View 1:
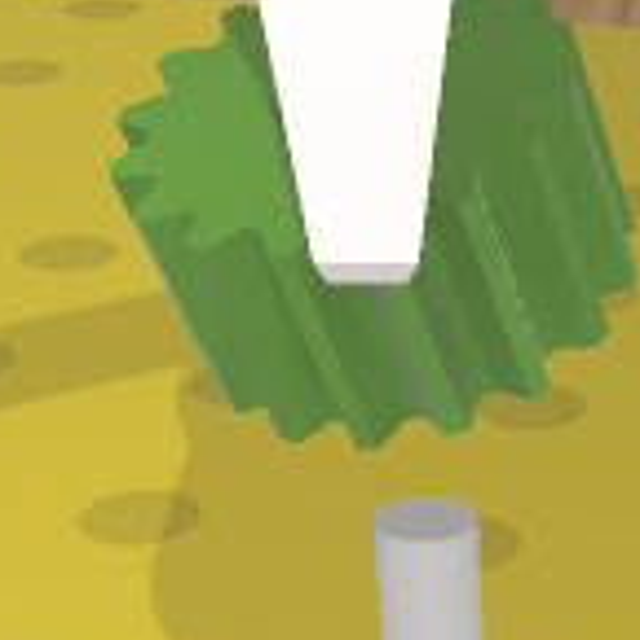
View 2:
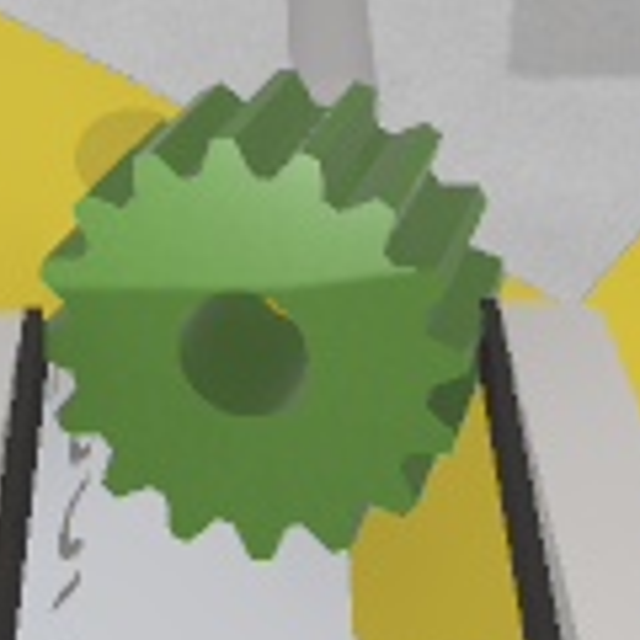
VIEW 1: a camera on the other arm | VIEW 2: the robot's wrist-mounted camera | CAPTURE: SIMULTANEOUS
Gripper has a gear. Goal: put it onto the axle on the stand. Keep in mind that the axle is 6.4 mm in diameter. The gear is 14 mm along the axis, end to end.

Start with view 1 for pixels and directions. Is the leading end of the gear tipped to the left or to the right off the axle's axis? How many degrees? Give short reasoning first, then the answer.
Leading end at (421, 291)
10 mm back along its center line: (365, 156)
If it were straight, that would be at (411, 126)
The difference has a component of 47.4 px to the left
At about 18.34 px/mm, that's 47.4 / 18.34 = 2.6 mm
Its tail end leans asin(2.6 / 10) = 15° that way, so its leading end points to the right
Answer: Right, 15°
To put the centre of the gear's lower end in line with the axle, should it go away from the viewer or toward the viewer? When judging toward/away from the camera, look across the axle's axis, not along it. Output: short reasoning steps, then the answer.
View 1: leading end at (421, 291), axle at (425, 517)
View 2: leading end at (303, 263), axle at (336, 115)
Let g be the gap along the axis, d the offset away from view 1's camera, and s the offset to the right in view 1
s ≈ 0.5 mm
In view 1 it looks 13.2 mm out along the axis: 0.88 g + 0.47 d = 13.2
In view 2 it looks -3.0 mm across the axis (right is positive): 1.0 d - 0.06 s = -3.0
Solving: g = 16.6 mm, d = -3.0 mm
Answer: Away
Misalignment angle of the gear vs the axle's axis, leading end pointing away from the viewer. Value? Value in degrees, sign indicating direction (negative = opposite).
16
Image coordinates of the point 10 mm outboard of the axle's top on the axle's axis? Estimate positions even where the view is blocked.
(417, 371)
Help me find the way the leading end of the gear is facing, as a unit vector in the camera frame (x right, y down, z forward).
[0.17, 0.64, 0.75]
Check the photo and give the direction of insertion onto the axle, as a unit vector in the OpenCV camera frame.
[-0.04, 0.86, 0.51]
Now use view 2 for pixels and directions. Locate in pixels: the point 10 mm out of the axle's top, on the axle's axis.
(343, 197)
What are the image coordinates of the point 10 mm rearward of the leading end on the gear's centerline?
(261, 326)
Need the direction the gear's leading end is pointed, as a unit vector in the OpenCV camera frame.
[0.29, -0.22, 0.93]
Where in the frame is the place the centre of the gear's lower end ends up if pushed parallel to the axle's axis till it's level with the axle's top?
(295, 123)
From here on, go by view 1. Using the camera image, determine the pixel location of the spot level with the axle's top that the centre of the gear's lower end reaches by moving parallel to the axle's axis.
(435, 539)
